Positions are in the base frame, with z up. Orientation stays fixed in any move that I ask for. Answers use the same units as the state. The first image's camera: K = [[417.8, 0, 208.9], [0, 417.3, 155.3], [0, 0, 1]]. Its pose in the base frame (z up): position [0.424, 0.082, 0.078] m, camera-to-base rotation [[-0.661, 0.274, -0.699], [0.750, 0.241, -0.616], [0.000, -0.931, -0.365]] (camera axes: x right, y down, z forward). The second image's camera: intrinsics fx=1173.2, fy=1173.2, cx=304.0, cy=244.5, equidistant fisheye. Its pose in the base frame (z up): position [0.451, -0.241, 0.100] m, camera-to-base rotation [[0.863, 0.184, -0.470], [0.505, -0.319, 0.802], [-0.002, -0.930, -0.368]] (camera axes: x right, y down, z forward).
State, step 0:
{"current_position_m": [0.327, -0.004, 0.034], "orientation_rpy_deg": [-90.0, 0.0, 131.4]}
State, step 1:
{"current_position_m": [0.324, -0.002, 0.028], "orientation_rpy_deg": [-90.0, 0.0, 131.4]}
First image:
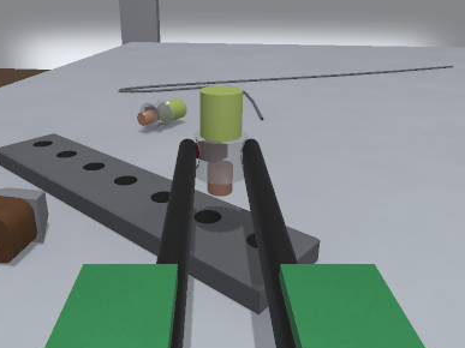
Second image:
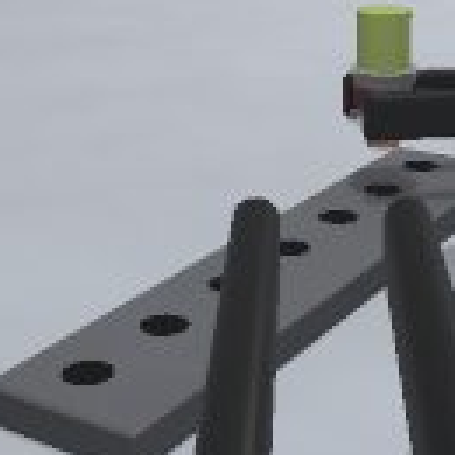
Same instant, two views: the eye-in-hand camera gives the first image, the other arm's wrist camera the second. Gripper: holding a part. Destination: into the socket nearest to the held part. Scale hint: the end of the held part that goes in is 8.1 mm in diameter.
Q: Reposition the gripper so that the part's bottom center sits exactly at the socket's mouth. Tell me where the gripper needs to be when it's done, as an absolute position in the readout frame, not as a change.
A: [0.326, -0.006, 0.018]
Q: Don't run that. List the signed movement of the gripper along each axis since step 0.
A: [-0.003, 0.002, -0.006]
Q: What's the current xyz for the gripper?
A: [0.324, -0.002, 0.028]
